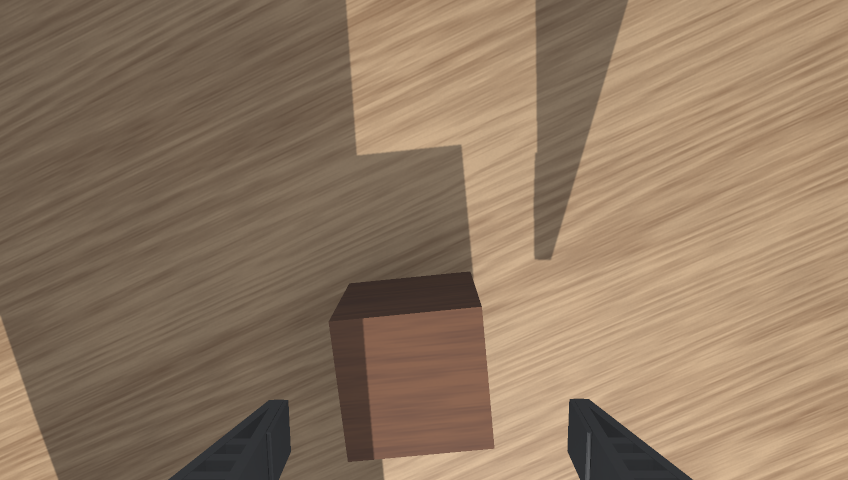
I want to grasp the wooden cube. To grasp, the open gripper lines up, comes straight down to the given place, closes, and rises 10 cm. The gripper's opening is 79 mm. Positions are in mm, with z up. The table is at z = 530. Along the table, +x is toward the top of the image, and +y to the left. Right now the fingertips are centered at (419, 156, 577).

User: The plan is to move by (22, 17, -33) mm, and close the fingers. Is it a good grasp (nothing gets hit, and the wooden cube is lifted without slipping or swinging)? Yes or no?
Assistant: Yes

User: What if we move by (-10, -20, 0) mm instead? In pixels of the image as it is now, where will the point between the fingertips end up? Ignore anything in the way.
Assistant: (499, 456)
